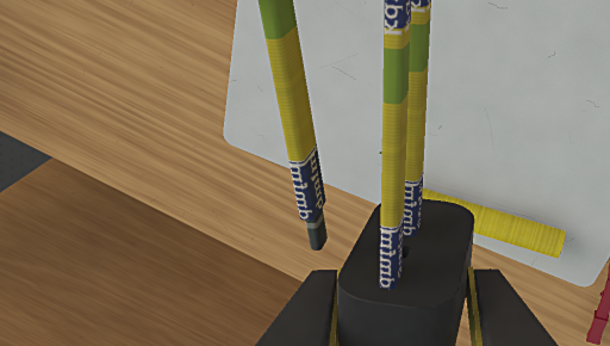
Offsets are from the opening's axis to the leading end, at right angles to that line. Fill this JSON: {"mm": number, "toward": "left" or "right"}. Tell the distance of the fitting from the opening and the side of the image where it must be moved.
{"mm": 18, "toward": "right"}
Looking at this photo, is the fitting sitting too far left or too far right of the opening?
It's sitting too far left.
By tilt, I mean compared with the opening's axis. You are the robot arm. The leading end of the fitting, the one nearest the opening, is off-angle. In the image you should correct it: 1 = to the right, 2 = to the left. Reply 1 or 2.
2
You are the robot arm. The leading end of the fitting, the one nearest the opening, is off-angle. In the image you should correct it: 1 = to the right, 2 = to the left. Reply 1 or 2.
2
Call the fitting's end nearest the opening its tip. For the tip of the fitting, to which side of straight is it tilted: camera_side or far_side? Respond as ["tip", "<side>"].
["tip", "far_side"]
